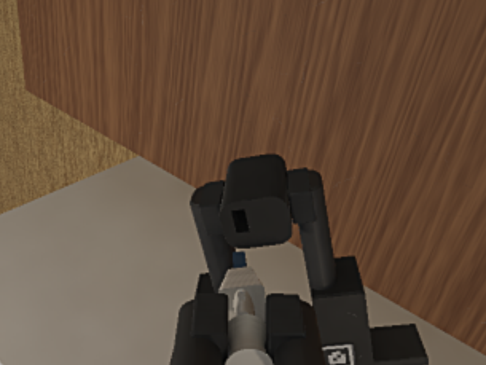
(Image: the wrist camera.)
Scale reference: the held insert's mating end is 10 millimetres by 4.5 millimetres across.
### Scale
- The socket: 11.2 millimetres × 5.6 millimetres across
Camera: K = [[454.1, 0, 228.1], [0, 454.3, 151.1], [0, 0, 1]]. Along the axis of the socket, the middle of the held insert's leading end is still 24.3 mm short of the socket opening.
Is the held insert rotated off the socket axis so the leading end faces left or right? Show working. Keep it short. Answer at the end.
Leading end at [240, 261]
30 mm back along its center line: [245, 325]
If it were straight, that would be at [234, 324]
The difference has a component of 11.0 px right
At about 3.25 px/mm, that's 11.0 / 3.25 = 3.4 mm
Its back end leans asin(3.4 / 30) = 7° that way, so its leading end points left
Answer: left
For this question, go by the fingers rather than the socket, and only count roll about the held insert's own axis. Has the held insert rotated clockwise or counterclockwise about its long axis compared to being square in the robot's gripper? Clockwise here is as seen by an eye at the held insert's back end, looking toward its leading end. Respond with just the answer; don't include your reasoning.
counterclockwise
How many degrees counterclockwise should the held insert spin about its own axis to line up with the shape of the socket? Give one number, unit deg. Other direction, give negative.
4
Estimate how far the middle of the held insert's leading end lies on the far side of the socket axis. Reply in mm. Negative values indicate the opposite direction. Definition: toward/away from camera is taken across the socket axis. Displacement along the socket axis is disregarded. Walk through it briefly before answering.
Leading end at [240, 261], socket at [240, 221]
Gap along the axis ≈ 24.3 mm
Pushed straight in, it lands at [243, 224]
Its miss has a component of 2.4 px away from the camera
Scale that way ≈ 2.01 px/mm
Offset = 2.4 / 2.01 = 1.2 mm
Answer: 1.2
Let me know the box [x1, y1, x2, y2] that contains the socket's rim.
[231, 209, 249, 233]
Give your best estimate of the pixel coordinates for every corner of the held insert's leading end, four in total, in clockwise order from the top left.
[232, 252], [244, 250], [247, 271], [236, 272]
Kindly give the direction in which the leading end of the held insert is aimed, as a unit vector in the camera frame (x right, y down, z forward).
[-0.03, -0.43, 0.90]
